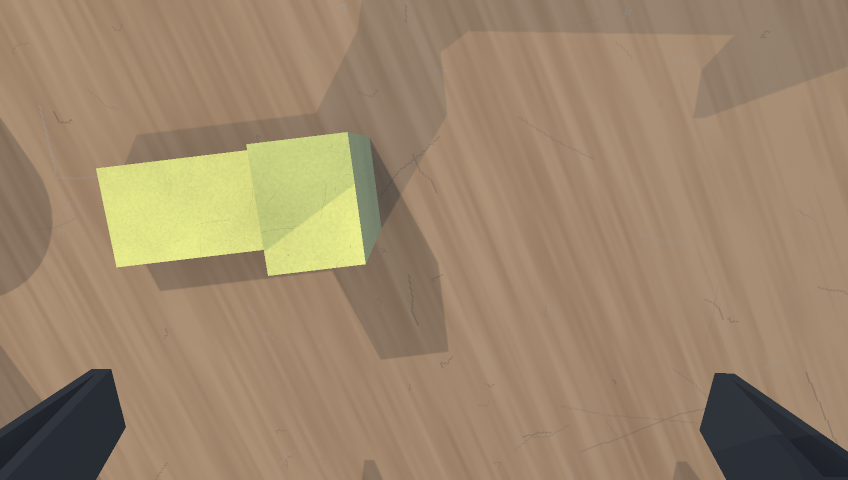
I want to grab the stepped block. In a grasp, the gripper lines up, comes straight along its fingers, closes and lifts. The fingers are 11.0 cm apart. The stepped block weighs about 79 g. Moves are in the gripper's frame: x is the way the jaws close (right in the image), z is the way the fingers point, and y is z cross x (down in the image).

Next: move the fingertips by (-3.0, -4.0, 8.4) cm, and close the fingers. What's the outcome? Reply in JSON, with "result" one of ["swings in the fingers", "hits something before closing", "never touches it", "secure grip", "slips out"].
{"result": "secure grip"}

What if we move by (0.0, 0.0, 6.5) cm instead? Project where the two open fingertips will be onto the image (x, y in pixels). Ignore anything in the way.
(226, 250) and (604, 253)

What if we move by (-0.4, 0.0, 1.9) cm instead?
(143, 341) and (651, 345)
